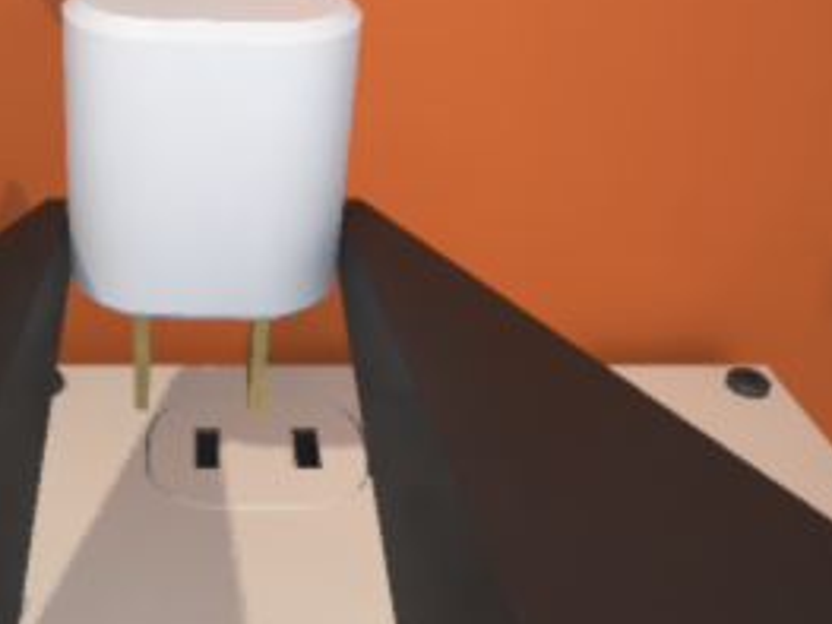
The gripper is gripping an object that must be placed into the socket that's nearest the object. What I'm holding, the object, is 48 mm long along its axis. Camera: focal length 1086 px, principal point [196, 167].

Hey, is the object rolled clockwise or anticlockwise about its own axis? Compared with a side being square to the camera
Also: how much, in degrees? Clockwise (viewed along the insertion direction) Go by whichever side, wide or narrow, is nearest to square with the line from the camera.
anticlockwise, 1 deg

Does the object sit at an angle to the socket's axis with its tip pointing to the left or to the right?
left

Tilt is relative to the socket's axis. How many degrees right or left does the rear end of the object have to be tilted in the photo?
2° left.

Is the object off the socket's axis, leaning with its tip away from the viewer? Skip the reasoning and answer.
yes

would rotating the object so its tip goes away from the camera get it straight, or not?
no

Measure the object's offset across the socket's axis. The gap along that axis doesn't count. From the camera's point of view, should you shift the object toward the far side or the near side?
The far side

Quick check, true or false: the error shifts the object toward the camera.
True
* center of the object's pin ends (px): [198, 394]
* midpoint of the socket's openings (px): [256, 447]
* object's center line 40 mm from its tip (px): [210, 68]
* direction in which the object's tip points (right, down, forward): [-0.03, 0.89, 0.46]
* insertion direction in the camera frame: [0.00, 0.91, 0.41]
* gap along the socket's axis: 15.0 mm
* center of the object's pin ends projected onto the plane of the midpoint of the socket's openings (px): [198, 498]
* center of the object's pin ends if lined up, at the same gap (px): [259, 348]
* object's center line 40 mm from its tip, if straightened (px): [198, 61]
